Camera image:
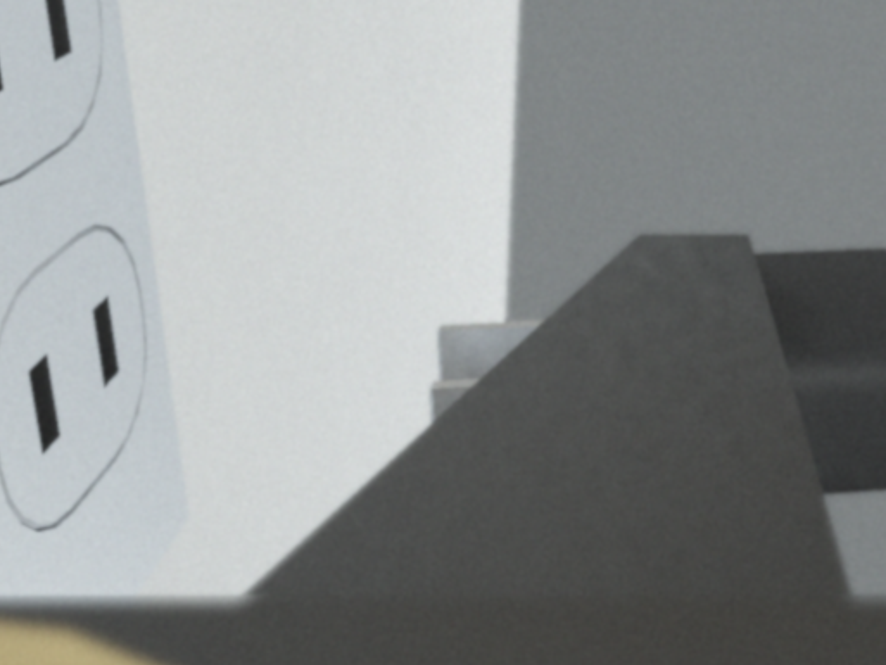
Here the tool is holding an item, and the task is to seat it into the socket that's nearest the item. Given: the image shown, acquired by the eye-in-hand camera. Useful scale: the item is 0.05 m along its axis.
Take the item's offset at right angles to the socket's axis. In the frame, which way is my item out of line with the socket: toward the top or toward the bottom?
bottom
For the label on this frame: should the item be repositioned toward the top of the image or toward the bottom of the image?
Top
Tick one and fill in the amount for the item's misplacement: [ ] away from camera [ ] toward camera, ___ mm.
Away from camera, 3.8 mm
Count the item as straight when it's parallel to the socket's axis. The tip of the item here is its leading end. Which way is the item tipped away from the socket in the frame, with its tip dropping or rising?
dropping
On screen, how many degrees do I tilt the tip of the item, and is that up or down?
3°, up
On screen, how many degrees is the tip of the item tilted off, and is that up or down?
3°, down
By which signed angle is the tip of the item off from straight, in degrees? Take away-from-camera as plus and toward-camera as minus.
-9°
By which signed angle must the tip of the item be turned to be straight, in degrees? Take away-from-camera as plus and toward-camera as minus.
+9°
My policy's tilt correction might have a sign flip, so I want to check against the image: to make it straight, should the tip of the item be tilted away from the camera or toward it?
The tip should be tilted away from the camera.
